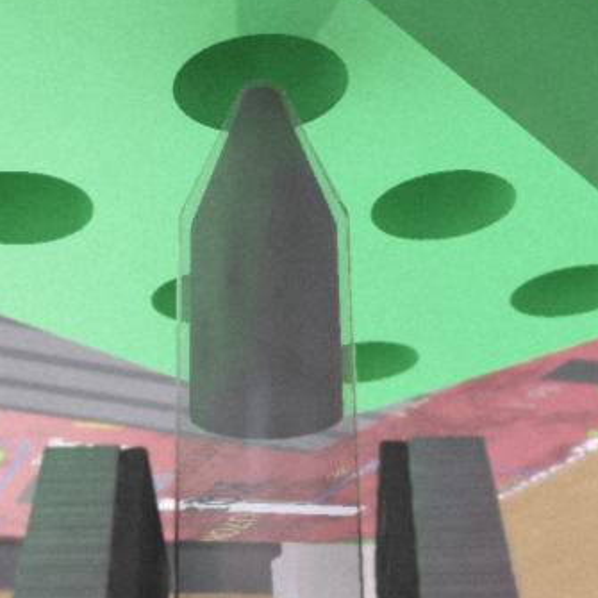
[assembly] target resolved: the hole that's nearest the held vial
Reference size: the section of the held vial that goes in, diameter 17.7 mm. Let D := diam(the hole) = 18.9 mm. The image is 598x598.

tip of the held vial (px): (261, 90)
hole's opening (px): (260, 86)
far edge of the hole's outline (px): (264, 133)
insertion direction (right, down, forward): [-0.08, -0.94, 0.34]
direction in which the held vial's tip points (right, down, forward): [-0.02, -0.94, 0.34]
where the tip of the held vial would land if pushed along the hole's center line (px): (261, 87)

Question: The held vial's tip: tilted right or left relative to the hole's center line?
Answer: right

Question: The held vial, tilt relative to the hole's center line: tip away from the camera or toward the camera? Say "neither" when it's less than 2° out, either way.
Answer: neither

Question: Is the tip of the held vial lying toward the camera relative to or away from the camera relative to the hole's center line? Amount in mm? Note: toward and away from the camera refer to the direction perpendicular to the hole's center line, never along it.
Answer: 0.2 mm away
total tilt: 3.6°
